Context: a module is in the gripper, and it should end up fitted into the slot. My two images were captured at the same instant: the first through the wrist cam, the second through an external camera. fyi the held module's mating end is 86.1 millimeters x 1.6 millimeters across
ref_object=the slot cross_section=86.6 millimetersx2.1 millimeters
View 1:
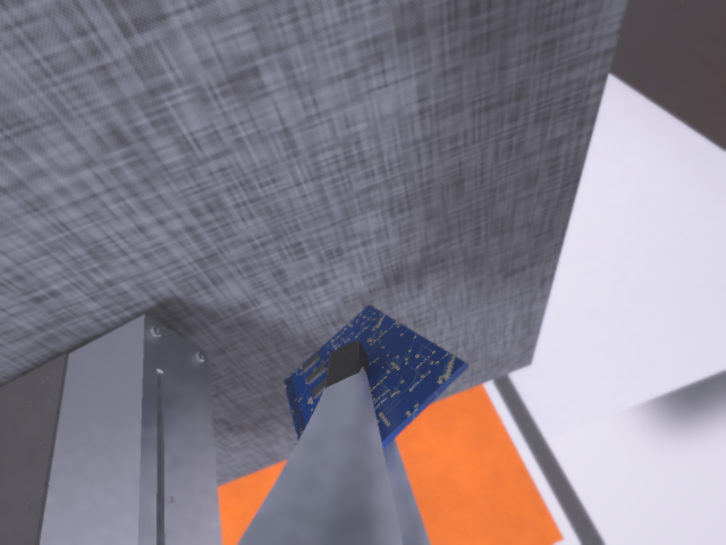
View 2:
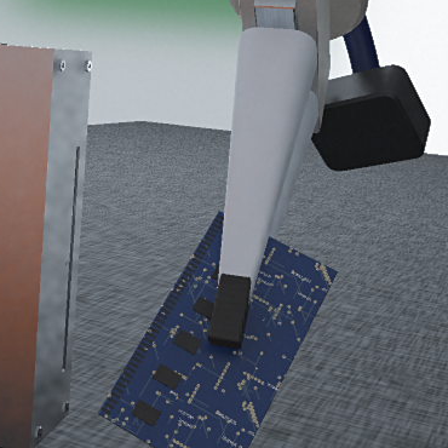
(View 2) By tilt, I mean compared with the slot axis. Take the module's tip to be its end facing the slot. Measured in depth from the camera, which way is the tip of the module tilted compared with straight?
Toward the camera
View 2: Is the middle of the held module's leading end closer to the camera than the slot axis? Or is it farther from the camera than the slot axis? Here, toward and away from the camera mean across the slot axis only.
closer
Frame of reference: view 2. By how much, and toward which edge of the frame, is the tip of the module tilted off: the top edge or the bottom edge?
20° toward the top edge
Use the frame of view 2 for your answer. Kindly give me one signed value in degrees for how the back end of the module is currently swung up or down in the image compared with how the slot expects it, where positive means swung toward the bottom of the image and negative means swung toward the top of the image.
+20°
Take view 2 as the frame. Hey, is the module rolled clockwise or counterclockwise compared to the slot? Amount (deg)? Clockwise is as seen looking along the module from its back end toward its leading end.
clockwise, 38 degrees
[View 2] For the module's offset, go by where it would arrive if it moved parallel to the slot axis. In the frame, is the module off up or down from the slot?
down
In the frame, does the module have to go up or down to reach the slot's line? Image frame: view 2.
It has to go up in the frame.
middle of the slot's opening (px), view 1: (160, 498)
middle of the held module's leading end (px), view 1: (295, 427)
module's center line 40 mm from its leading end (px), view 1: (386, 343)
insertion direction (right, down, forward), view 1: [-0.89, 0.45, 0.10]
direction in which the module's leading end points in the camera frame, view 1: [-0.74, 0.65, -0.14]
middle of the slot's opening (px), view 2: (70, 260)
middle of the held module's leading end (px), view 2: (161, 306)
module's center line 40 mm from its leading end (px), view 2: (262, 362)
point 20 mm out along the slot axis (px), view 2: (120, 267)
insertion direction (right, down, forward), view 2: [-0.96, -0.11, 0.27]
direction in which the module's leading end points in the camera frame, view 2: [-0.87, -0.44, 0.24]
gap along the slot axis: 40.5 mm
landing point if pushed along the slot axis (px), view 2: (55, 289)
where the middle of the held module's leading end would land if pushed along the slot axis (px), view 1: (189, 476)
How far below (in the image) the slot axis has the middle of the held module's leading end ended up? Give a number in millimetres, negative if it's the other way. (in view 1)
-2.2
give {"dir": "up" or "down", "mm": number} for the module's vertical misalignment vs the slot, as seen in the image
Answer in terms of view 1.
{"dir": "up", "mm": 2.2}
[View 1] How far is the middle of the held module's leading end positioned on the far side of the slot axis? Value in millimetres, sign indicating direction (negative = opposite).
+15.6
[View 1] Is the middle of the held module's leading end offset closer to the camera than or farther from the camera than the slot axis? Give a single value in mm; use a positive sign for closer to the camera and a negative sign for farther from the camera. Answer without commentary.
-15.6
